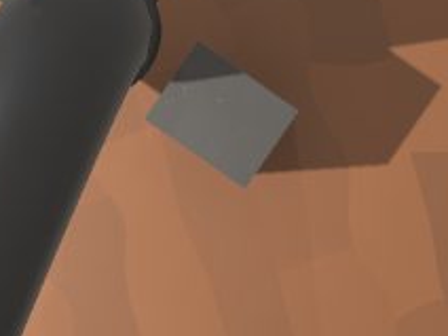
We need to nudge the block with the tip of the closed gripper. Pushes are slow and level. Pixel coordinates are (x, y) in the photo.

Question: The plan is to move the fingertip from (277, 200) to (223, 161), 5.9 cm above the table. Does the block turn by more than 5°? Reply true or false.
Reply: true
